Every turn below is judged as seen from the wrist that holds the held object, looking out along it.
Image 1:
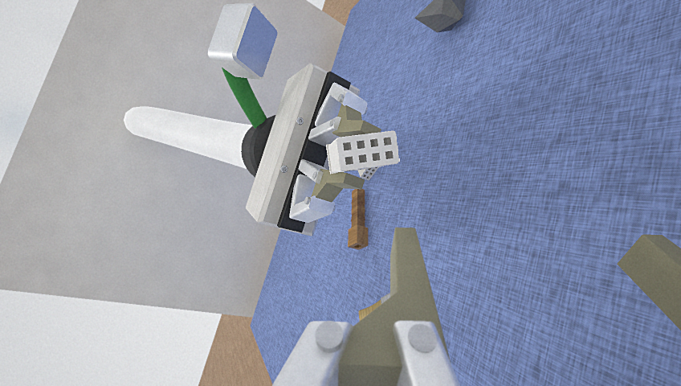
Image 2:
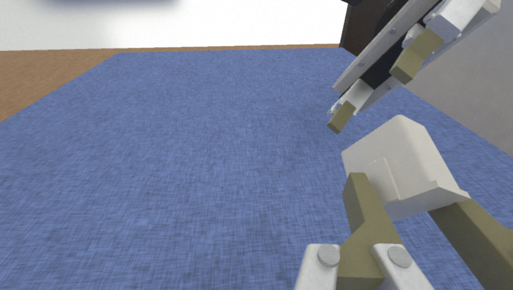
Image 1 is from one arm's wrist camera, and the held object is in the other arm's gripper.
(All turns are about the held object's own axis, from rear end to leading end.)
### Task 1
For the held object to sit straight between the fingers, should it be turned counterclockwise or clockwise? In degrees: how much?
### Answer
27° counterclockwise
